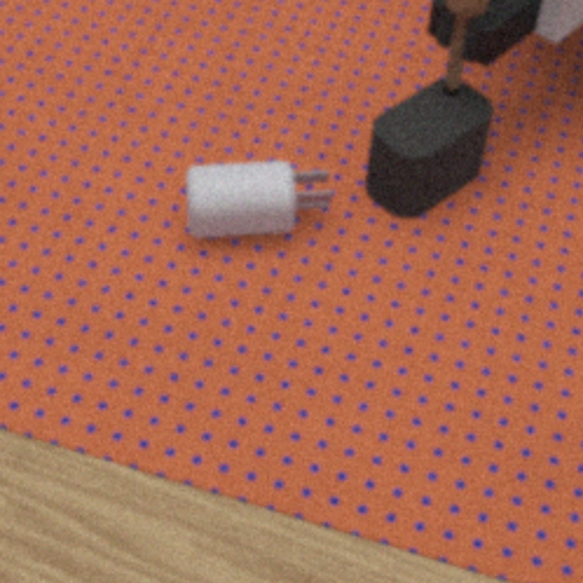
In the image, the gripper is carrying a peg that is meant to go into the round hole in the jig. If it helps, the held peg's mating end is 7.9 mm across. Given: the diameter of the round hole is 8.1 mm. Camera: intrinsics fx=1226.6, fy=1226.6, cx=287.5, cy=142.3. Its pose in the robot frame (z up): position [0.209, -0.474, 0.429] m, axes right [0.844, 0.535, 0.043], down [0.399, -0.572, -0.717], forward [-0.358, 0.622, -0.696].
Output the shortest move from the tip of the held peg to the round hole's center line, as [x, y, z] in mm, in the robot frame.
[0.0, -0.1, 0.0]
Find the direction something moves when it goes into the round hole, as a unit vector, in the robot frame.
[0.00, 0.00, -1.00]
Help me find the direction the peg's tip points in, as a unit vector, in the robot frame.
[0.00, 0.00, -1.00]
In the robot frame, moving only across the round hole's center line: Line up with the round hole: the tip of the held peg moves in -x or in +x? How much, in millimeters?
0 mm
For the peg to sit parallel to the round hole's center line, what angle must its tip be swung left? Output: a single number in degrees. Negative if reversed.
-0.2
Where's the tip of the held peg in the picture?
(451, 88)
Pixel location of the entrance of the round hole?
(450, 91)
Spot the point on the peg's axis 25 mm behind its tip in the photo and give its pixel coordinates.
(458, 47)
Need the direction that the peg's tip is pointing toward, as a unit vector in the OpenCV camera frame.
[-0.05, 0.72, 0.70]
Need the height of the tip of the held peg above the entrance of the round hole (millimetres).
2
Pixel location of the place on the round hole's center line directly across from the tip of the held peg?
(451, 88)
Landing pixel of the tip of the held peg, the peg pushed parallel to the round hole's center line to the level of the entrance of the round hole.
(450, 91)
